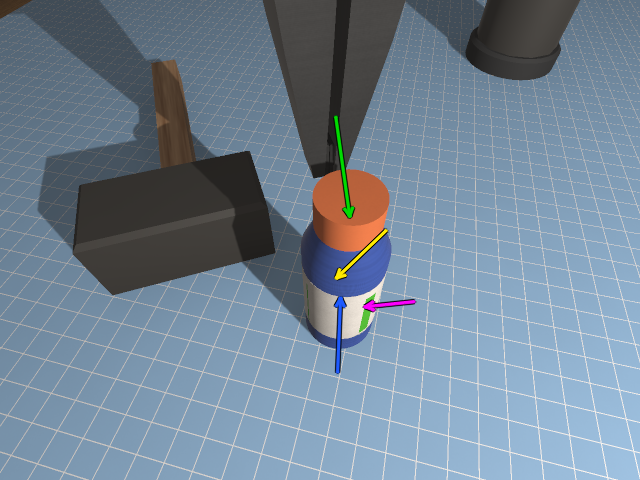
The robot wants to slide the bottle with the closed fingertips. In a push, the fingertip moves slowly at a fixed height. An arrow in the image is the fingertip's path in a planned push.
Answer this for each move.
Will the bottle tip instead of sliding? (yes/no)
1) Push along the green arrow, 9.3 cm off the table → yes
